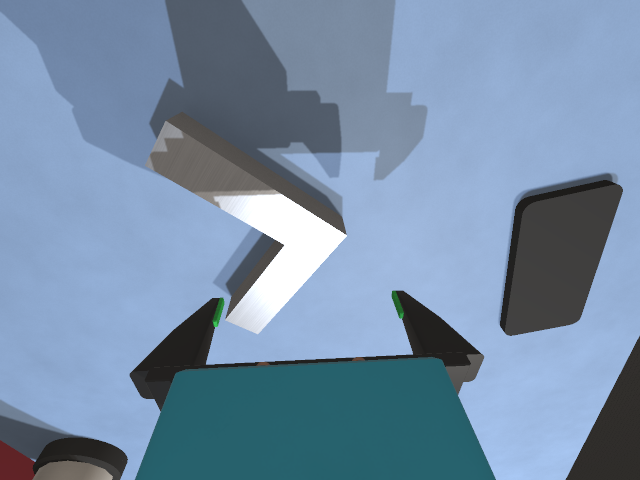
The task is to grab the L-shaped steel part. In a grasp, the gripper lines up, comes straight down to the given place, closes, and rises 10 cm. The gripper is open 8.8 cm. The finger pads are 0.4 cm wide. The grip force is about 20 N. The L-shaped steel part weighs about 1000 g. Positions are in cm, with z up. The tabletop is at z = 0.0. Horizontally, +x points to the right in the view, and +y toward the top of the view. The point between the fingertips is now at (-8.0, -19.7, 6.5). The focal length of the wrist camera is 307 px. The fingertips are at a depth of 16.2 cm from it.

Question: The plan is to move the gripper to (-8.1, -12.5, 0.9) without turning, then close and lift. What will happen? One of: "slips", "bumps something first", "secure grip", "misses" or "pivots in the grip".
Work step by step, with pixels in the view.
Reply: Open fingertips: (222, 130) and (381, 128)
Their height above the table: 0.9 cm
Way in: a finger hits the L-shaped steel part at (184, 154).
Answer: bumps something first
